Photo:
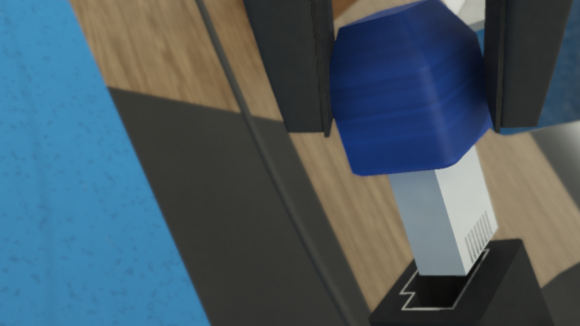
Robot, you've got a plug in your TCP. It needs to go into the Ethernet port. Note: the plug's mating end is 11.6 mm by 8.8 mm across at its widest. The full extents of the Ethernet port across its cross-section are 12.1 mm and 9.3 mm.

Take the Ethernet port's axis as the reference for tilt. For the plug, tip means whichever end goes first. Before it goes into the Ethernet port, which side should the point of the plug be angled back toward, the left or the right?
It should be angled back toward the right.
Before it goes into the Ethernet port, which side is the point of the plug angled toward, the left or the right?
It's angled toward the left.
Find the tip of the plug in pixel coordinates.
[460, 251]
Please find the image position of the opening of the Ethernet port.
[447, 278]
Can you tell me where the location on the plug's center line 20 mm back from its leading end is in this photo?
[418, 110]
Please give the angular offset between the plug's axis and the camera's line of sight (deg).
63 degrees
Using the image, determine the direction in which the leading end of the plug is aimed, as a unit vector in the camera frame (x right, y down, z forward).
[0.29, 0.93, 0.21]
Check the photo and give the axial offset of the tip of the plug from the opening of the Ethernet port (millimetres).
2.8 mm
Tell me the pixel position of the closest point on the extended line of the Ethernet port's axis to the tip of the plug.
[439, 261]
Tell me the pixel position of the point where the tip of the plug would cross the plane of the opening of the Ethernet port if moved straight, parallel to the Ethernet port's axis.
[467, 269]
